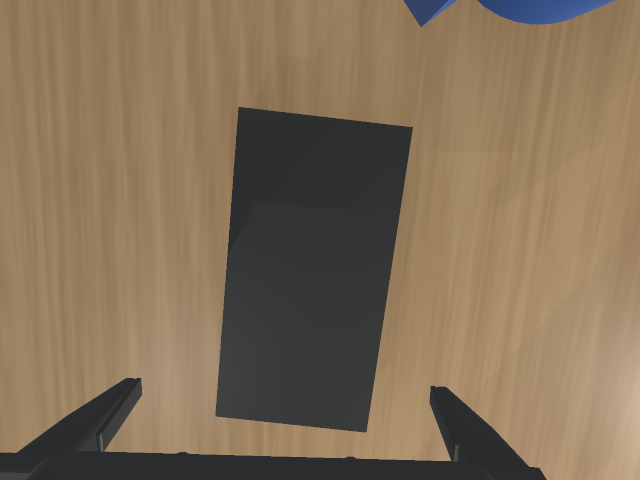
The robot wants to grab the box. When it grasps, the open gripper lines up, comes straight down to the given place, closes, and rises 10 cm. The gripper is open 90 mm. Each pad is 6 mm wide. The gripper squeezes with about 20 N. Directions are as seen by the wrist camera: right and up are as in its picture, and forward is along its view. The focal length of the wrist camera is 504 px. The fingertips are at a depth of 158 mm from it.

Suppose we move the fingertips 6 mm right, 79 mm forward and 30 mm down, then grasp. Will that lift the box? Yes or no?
No

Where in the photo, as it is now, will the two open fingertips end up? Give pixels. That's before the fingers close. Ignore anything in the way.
(213, 400) and (405, 405)
